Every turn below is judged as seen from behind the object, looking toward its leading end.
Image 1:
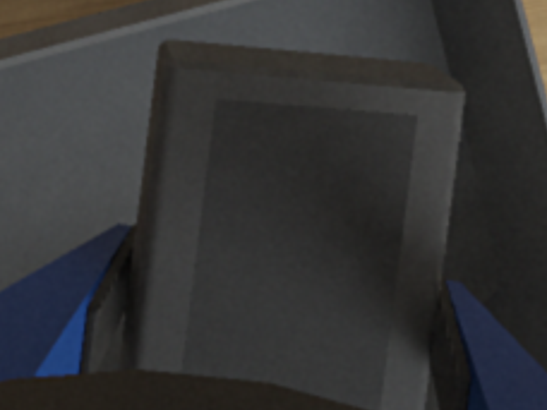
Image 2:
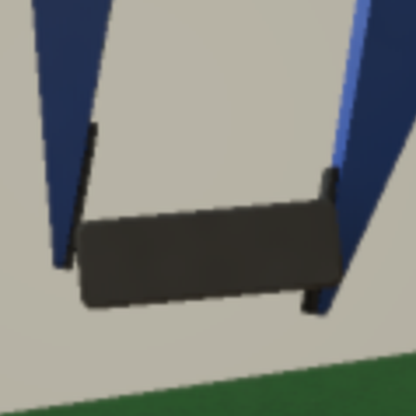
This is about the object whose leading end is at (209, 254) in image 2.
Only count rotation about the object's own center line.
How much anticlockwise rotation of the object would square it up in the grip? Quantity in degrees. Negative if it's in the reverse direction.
+15
